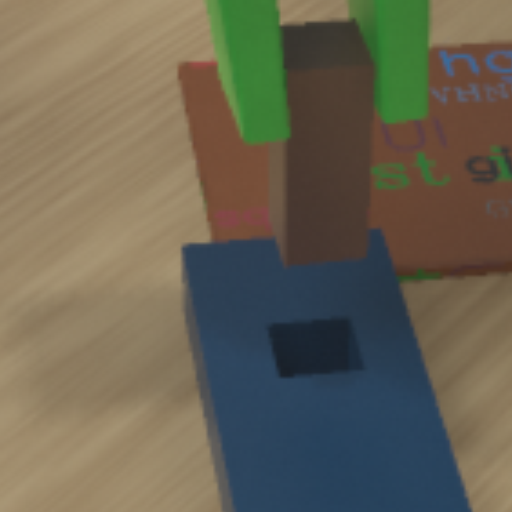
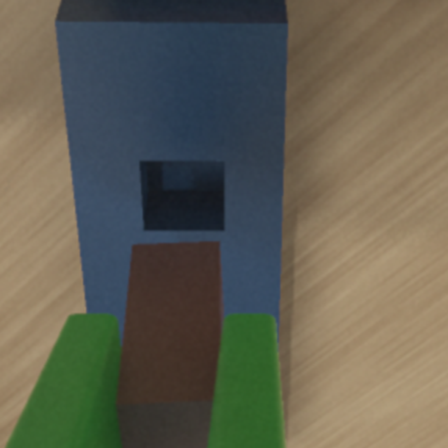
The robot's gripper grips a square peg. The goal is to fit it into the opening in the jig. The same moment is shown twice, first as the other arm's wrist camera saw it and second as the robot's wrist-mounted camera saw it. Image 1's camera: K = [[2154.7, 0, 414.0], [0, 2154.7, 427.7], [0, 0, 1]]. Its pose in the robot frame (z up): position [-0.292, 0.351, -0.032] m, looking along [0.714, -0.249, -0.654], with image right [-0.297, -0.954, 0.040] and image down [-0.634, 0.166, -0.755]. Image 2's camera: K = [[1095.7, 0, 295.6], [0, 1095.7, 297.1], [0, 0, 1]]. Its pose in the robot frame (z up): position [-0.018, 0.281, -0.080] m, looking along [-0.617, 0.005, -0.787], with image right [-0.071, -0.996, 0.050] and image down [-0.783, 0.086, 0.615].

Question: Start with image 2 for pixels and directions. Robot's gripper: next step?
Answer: Twist the square peg 2° clockwise, as seen from its back end. Then push it straight in.
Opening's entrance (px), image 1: (315, 346)
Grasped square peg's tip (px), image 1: (317, 237)
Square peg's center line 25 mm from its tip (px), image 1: (321, 52)
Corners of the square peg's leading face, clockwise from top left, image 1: (268, 217), (349, 209), (367, 258), (284, 266)
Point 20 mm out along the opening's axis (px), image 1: (316, 213)
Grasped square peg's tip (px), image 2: (179, 277)
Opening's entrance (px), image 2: (183, 196)
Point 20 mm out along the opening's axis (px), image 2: (177, 293)
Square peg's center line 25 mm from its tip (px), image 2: (172, 432)
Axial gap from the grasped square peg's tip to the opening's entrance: 16.7 mm
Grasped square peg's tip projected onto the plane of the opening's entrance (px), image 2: (183, 198)
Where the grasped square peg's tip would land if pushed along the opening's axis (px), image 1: (316, 348)
